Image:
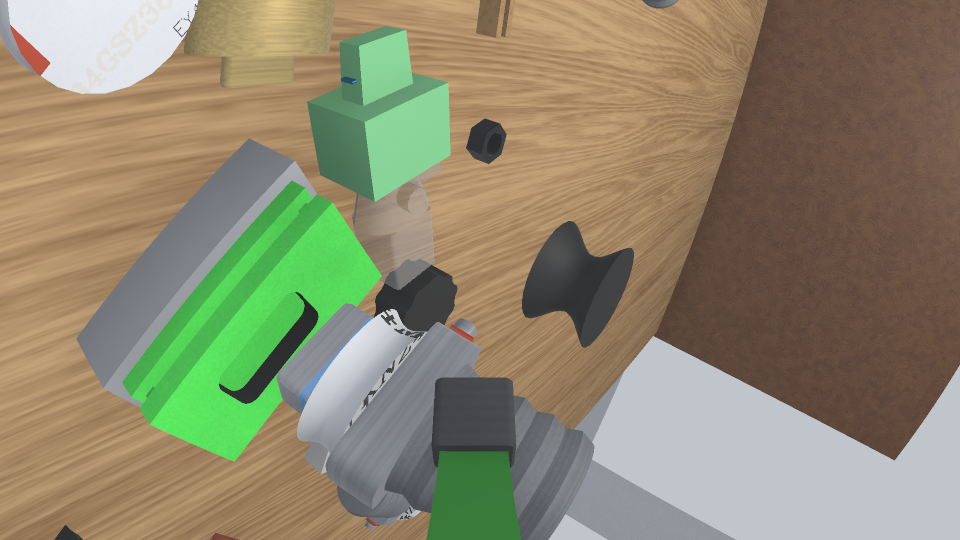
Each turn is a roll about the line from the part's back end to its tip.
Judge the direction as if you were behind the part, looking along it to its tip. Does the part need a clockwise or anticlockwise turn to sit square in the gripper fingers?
Clockwise
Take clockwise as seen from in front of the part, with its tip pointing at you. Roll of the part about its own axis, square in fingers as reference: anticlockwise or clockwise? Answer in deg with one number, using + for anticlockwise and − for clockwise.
-2.0
